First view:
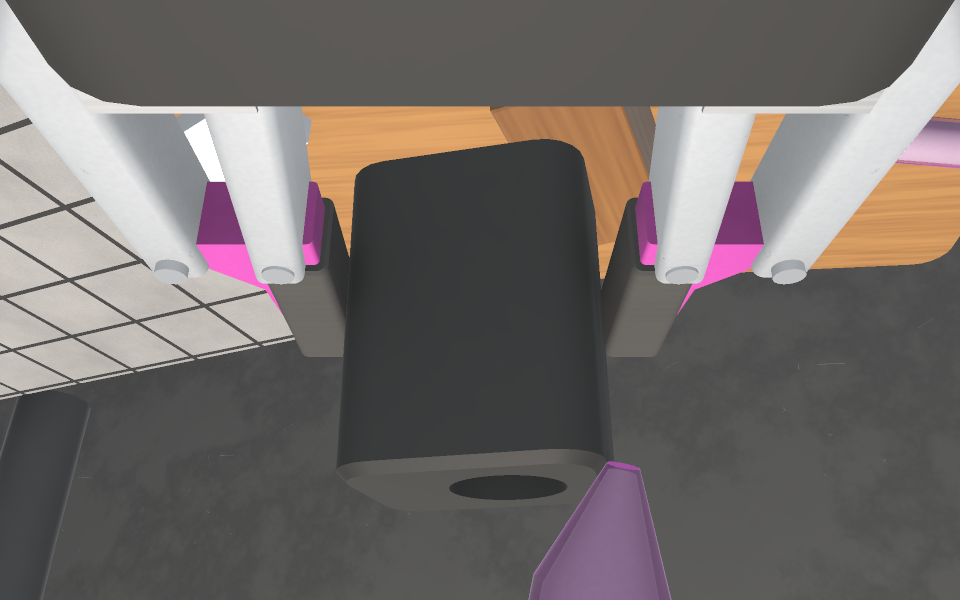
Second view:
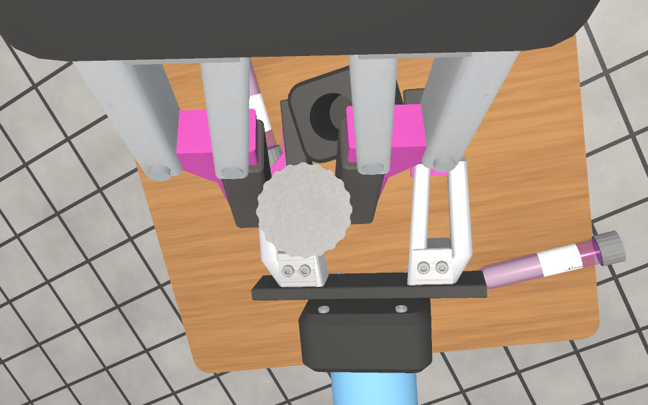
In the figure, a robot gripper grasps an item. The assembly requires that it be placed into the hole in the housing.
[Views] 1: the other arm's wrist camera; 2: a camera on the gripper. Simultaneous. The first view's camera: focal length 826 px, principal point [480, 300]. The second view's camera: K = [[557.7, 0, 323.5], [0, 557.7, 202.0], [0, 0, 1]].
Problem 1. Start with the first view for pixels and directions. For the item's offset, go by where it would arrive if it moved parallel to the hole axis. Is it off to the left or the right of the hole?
right
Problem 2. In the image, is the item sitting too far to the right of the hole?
Yes
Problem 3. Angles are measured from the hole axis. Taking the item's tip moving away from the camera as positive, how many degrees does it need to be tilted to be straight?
5°
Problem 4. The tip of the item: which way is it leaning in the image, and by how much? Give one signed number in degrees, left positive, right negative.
-14°
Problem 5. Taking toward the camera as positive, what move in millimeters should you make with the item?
-26 mm
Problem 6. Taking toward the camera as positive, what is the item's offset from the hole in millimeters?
26 mm
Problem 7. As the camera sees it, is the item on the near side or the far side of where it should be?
the near side
